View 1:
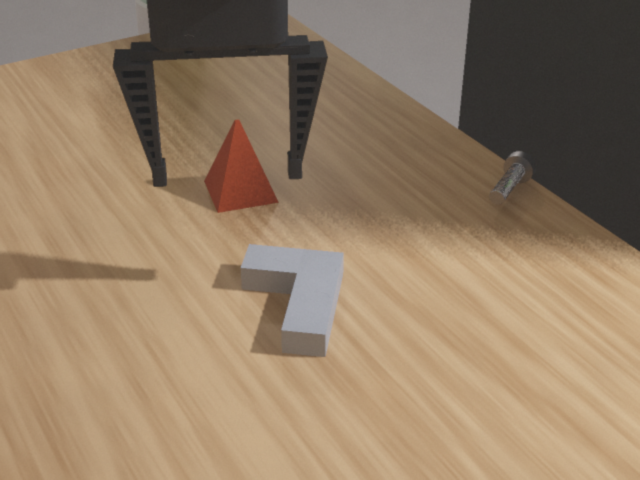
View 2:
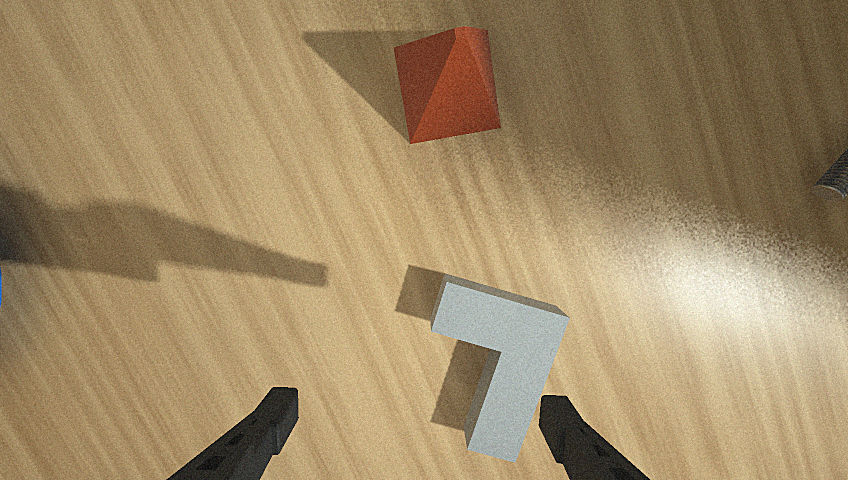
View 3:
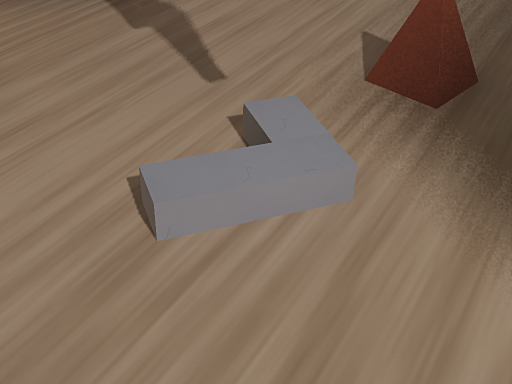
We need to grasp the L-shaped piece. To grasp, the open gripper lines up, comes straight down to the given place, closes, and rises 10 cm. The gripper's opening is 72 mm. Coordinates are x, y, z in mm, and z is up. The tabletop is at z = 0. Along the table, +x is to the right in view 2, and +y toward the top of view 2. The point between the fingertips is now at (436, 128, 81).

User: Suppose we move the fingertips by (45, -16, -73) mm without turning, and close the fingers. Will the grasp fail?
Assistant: No.

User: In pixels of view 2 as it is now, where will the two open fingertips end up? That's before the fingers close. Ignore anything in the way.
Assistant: (439, 345) and (578, 349)

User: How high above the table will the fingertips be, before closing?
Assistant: 8 mm

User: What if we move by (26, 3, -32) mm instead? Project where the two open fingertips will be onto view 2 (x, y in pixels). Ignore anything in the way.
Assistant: (396, 346) and (579, 352)

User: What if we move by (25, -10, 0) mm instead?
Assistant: (381, 433) and (618, 440)

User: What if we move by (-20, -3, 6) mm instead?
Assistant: (221, 427) and (475, 435)
